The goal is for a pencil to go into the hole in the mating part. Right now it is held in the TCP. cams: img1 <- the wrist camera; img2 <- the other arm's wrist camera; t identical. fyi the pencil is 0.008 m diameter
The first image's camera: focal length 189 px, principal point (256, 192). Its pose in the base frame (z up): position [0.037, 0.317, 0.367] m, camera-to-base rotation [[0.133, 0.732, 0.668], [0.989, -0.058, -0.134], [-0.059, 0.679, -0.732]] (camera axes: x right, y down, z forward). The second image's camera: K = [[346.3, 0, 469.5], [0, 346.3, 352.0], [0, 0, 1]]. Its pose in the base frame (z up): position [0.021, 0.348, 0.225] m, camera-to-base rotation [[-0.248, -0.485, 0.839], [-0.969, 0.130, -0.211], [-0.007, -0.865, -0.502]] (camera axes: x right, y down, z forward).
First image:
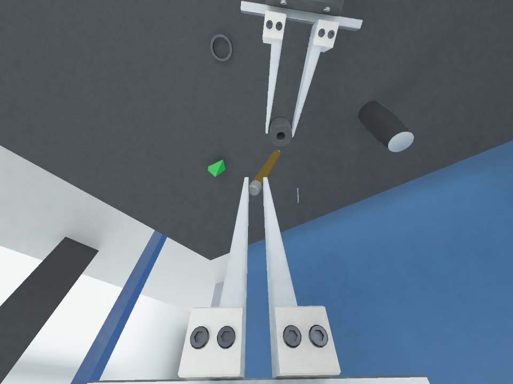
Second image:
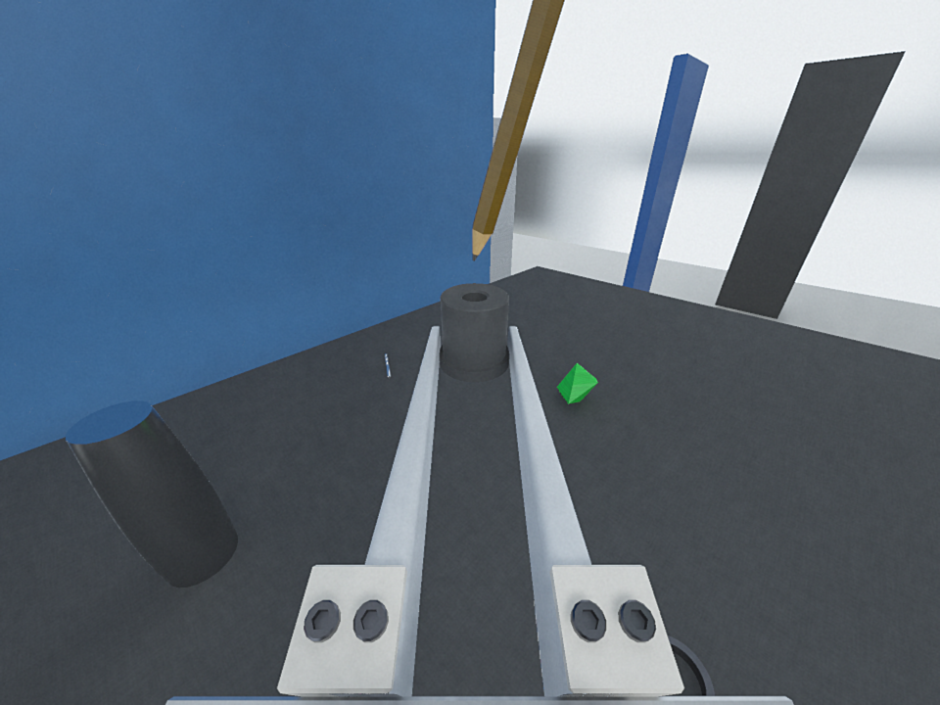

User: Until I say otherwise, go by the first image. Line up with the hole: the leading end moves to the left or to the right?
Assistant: right
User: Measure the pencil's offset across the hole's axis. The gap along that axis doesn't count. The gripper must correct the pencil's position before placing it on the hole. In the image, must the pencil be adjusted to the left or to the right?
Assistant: To the right
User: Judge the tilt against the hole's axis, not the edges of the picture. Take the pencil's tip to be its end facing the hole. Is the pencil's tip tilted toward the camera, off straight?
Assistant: No.
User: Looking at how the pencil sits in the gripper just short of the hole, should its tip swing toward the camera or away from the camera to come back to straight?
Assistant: Its tip should swing 12° toward the camera.
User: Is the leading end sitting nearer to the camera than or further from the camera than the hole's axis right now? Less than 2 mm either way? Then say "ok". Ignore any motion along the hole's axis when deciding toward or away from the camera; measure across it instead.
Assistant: further
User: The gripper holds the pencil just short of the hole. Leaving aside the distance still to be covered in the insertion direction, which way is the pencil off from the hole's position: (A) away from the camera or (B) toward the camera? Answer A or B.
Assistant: A
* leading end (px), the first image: (279, 150)
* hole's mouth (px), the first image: (280, 136)
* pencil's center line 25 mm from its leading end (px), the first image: (273, 158)
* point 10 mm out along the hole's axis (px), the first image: (281, 140)
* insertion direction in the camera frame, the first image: [0.06, -0.65, 0.76]
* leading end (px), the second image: (473, 260)
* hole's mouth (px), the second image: (474, 295)
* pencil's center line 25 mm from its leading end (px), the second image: (494, 187)
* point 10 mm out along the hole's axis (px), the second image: (474, 266)
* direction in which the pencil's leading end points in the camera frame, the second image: [-0.25, 0.73, 0.63]
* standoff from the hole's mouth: 8.2 mm
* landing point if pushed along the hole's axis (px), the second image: (473, 282)
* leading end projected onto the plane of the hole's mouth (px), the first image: (278, 146)
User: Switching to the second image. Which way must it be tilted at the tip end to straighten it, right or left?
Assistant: right
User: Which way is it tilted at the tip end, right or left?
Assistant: left
